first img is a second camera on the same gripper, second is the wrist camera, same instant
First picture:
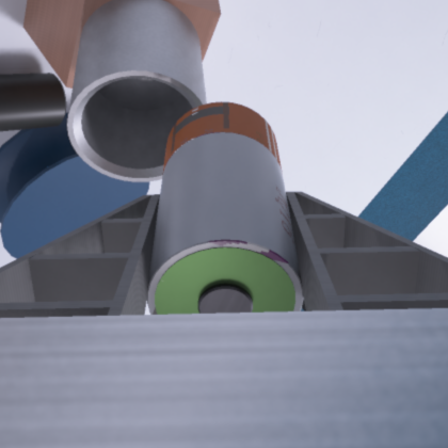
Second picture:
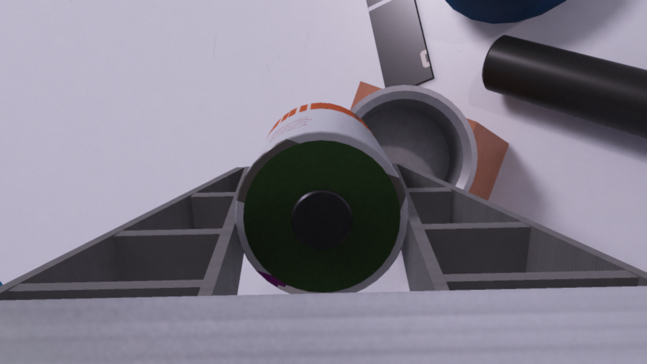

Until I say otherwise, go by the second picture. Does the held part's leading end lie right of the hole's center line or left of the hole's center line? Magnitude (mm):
Left, 19.4 mm

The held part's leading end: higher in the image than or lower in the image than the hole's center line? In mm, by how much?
Lower, 0.9 mm
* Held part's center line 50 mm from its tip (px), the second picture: (321, 218)
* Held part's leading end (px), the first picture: (221, 151)
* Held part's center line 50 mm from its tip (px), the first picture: (225, 302)
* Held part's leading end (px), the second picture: (320, 160)

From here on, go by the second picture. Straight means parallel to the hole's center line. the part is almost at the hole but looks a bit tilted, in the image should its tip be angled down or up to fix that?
its tip should be angled down.
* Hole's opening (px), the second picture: (404, 157)
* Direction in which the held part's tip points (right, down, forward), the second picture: [-0.01, -0.20, 0.98]
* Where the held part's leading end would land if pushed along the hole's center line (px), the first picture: (218, 124)
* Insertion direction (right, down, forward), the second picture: [0.07, -0.01, 1.00]
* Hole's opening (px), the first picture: (139, 130)
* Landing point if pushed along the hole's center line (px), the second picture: (323, 160)
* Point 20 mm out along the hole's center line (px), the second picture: (410, 155)
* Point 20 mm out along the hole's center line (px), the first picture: (138, 187)

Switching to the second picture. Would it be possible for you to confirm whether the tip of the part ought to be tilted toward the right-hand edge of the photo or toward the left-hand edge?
It ought to be tilted toward the right-hand edge.

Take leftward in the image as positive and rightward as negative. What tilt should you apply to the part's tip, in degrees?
-4.3°
